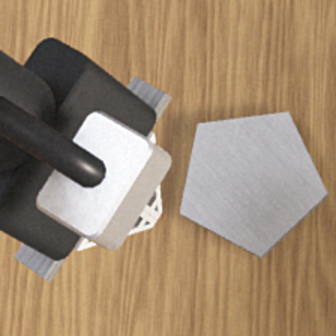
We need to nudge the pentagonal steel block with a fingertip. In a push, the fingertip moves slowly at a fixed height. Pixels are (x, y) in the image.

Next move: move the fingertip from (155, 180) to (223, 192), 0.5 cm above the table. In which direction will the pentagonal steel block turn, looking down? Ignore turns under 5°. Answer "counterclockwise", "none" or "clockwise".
counterclockwise
